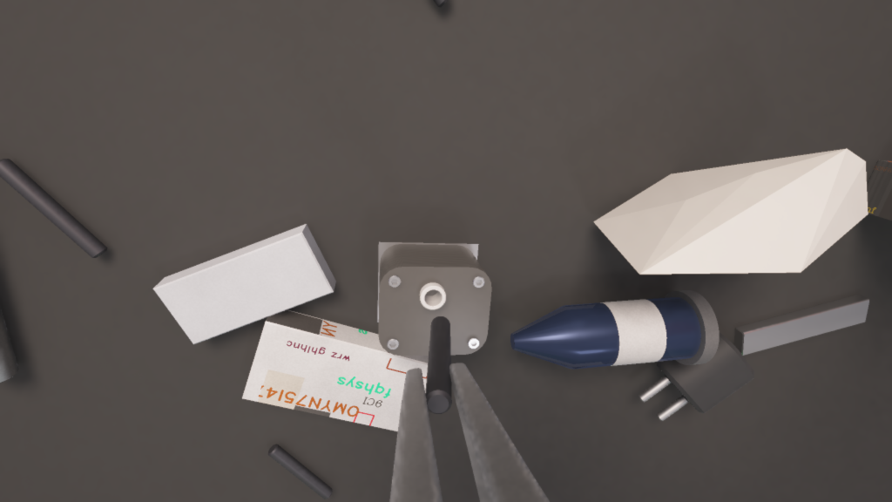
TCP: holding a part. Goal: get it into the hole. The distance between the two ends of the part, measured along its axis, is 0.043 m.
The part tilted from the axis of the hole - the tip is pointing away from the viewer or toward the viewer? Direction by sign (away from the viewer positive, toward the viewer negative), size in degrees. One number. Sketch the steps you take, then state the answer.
If it were straight, the part would be seen about 27° from end-on
It's seen about 24° from end-on
Its back end leans 27 - 24 = 3° toward the viewer, so its tip points away from the viewer
Answer: 3
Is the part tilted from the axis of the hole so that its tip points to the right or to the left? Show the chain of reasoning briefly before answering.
Tip at (440, 324)
30 mm back along its center line: (439, 373)
If it were straight, that would be at (455, 376)
The difference has a component of 14.8 px to the left
At about 3.97 px/mm, that's 14.8 / 3.97 = 3.7 mm
Its back end leans asin(3.7 / 30) = 7° that way, so its tip points to the right
Answer: right
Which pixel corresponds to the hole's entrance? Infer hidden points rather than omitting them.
(433, 298)
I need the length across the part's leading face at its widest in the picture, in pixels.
15
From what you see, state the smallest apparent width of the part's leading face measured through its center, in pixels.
14
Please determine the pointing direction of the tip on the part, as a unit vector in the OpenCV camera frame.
[0.00, -0.25, 0.97]
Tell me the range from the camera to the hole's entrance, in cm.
16.1 cm
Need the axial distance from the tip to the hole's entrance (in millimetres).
21.6
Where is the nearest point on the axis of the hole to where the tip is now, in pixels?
(440, 324)
